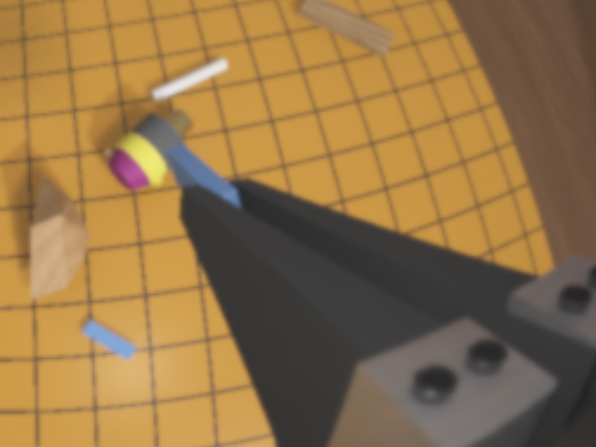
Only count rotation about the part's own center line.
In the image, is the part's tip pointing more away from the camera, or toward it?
Away
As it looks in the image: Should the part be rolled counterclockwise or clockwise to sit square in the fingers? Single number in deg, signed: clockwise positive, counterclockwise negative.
18
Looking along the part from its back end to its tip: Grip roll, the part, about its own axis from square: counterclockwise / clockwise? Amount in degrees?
Counterclockwise, 18 deg
